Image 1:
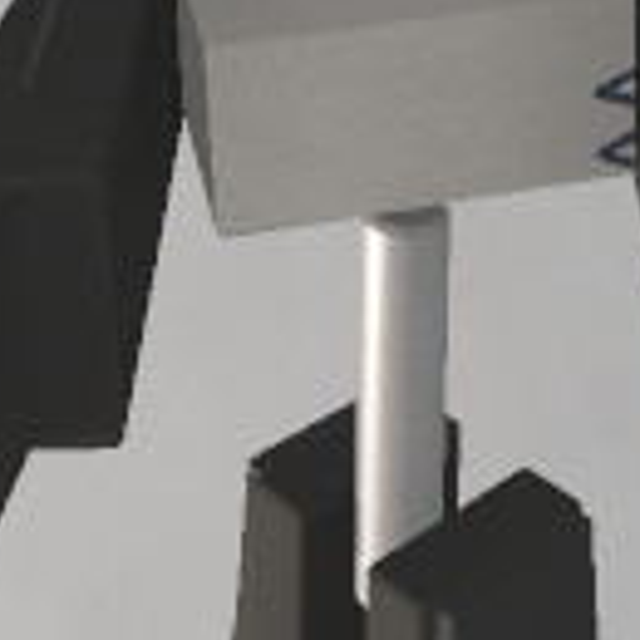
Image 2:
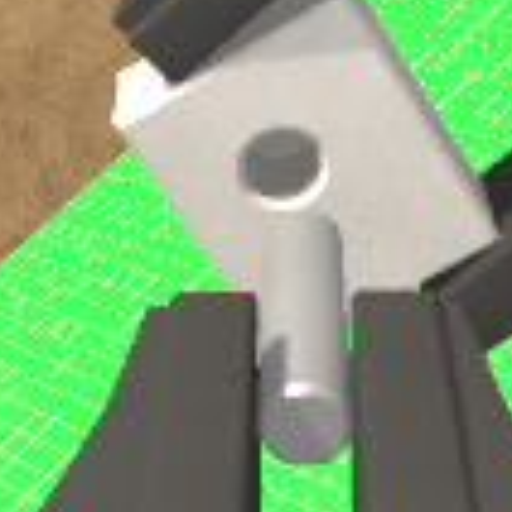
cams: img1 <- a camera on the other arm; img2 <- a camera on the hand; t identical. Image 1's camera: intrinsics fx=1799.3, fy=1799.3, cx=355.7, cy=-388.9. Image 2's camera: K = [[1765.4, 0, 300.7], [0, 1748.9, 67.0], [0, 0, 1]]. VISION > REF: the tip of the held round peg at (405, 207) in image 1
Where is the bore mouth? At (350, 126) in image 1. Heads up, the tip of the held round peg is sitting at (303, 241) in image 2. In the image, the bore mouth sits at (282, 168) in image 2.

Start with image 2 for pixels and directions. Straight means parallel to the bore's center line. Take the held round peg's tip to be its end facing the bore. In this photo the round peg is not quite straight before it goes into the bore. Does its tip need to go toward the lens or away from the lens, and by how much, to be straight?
Toward the lens, 3°
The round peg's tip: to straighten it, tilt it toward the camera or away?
Toward, by 3°.
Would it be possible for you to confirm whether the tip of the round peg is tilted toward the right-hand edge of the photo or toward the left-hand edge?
It is tilted toward the right-hand edge.
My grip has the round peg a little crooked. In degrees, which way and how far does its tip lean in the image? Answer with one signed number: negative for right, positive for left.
-2°
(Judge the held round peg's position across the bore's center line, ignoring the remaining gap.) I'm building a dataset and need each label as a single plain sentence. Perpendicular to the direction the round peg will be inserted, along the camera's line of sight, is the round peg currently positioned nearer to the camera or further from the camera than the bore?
It is positioned further from the camera.
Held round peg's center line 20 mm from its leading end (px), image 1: (401, 410)
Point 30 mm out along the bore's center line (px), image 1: (367, 437)
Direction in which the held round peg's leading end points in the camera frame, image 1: [0.01, -0.98, -0.19]
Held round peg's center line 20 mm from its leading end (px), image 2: (304, 327)
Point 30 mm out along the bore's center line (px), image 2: (296, 300)
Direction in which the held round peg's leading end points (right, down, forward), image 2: [0.00, -0.31, 0.95]
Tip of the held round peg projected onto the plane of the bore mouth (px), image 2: (299, 205)
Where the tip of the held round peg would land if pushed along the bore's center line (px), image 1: (401, 115)
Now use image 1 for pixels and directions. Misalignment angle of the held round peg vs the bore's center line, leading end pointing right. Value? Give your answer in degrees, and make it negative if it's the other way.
4
